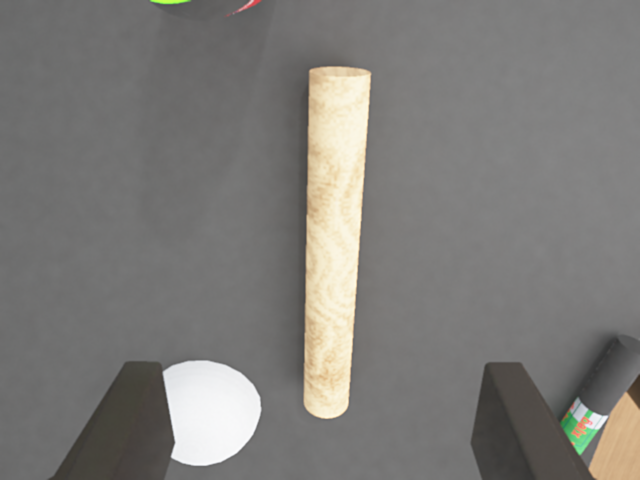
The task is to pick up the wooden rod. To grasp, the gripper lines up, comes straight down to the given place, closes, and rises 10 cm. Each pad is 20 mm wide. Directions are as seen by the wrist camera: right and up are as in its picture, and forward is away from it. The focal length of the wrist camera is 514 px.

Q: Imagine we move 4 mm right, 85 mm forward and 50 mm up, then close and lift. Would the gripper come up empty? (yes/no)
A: yes

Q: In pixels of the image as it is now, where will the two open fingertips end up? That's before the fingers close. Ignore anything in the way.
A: [246, 195] and [416, 195]

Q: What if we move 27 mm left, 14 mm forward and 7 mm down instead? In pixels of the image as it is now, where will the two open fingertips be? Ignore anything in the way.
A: [70, 413] and [340, 414]

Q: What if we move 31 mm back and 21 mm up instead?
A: [107, 327] and [541, 327]

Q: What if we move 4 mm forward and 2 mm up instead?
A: [174, 387] and [471, 387]

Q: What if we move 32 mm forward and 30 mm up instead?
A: [204, 254] and [440, 254]

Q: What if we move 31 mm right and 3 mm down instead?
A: [319, 418] and [626, 419]

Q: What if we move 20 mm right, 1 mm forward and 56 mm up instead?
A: [268, 132] and [572, 132]

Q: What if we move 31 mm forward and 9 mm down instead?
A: [203, 399] and [441, 399]
